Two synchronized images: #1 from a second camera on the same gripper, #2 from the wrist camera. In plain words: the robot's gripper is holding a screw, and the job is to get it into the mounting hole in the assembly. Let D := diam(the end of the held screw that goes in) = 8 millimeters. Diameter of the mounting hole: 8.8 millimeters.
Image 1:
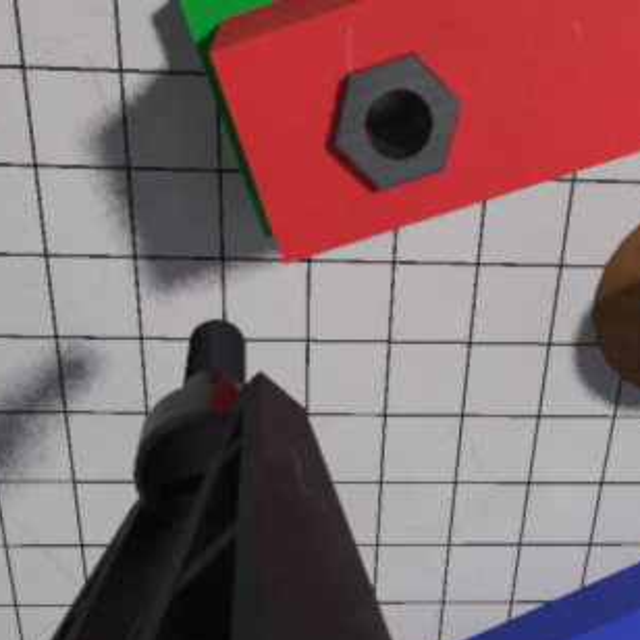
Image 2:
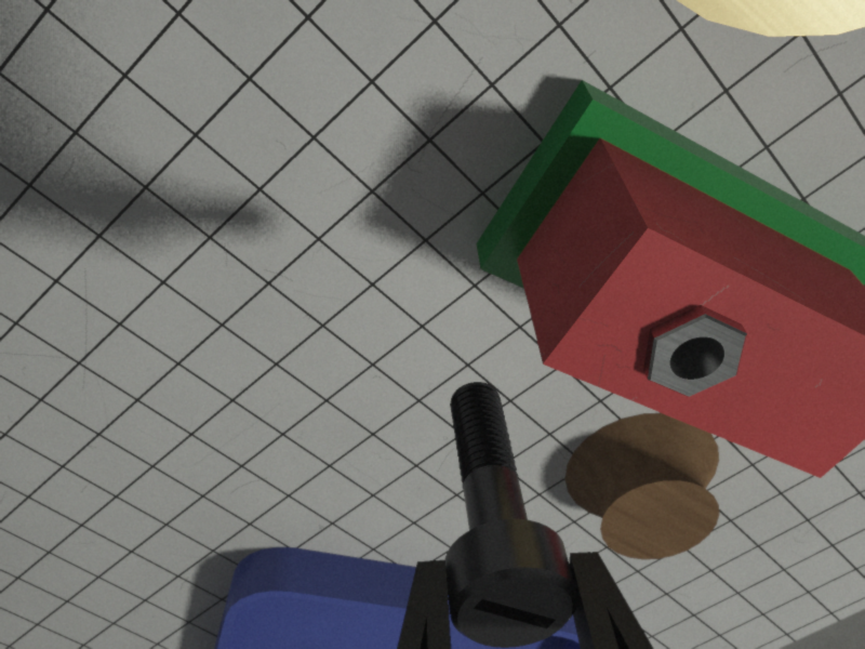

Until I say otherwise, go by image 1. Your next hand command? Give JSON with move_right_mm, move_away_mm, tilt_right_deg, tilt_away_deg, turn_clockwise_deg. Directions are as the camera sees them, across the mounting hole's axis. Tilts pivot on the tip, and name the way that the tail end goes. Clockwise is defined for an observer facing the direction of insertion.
{"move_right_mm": 25.7, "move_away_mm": -26.3, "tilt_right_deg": -2, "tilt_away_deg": 2, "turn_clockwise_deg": 0}
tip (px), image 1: (217, 345)
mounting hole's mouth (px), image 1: (398, 125)
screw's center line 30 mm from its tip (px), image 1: (209, 445)
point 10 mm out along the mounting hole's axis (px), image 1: (406, 142)
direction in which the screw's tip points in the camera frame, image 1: [-0.09, -0.50, 0.86]
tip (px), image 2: (474, 399)
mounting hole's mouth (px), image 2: (697, 358)
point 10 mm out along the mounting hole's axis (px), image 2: (717, 399)
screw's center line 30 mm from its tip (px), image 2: (504, 558)
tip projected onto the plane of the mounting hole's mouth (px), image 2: (471, 372)
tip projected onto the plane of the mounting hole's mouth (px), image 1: (220, 326)
